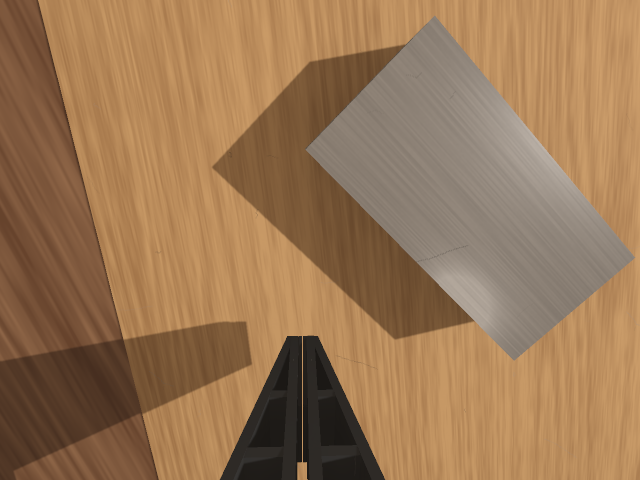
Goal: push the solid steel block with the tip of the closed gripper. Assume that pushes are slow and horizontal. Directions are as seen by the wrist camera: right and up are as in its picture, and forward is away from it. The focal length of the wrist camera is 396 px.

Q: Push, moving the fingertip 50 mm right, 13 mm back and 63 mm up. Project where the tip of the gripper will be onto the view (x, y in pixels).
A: (506, 117)

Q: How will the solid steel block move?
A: It slides, and turns clockwise by about 50° (seen from above).
